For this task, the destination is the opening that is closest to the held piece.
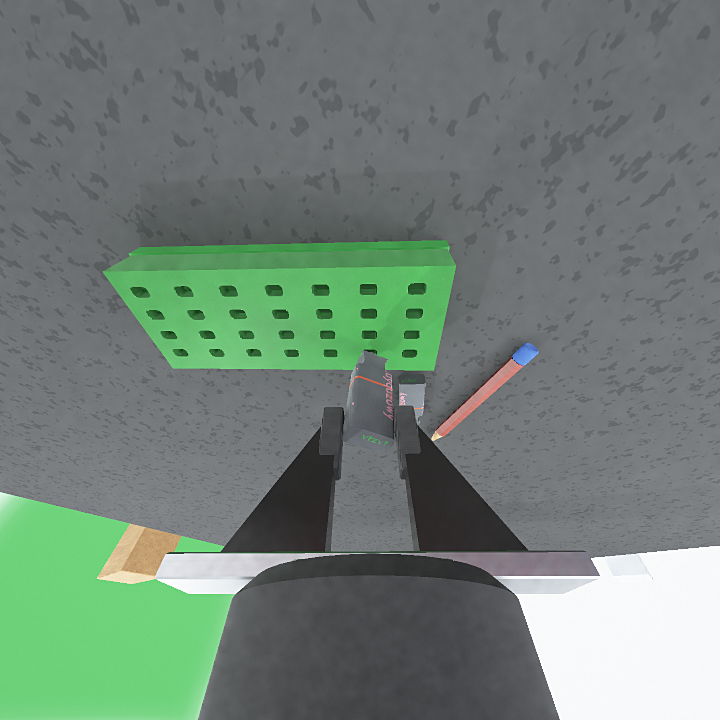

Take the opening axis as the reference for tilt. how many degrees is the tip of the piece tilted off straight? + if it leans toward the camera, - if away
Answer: -7°
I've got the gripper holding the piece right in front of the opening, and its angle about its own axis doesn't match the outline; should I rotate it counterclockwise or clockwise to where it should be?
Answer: Rotate it 23° counterclockwise.
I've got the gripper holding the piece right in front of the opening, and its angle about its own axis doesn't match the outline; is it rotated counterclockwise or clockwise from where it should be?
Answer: It's rotated 23° clockwise from where it should be.
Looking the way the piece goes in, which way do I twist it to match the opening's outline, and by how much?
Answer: Counterclockwise, 23°
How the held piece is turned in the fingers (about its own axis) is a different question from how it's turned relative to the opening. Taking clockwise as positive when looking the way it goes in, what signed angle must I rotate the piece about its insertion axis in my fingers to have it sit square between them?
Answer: -24°
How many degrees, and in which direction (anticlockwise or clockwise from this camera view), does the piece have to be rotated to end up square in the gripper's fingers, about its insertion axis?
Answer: 24°, anticlockwise
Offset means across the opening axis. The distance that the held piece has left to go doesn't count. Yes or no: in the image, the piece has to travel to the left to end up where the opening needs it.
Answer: Yes
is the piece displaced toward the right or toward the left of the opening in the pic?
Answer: toward the right
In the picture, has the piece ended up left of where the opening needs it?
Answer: No
